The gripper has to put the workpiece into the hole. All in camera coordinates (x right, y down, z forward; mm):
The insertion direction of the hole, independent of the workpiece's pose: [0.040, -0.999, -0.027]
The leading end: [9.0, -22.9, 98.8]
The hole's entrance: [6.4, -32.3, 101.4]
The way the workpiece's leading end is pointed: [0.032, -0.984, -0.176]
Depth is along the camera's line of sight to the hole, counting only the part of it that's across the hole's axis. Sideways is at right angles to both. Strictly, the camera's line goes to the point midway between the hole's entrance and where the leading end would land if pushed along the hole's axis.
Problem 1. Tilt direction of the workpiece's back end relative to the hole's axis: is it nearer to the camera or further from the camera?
Further
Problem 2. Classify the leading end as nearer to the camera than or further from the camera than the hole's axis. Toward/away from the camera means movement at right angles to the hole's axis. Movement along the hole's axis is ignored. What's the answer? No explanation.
Nearer
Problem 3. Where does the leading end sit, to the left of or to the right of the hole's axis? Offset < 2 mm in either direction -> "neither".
Right
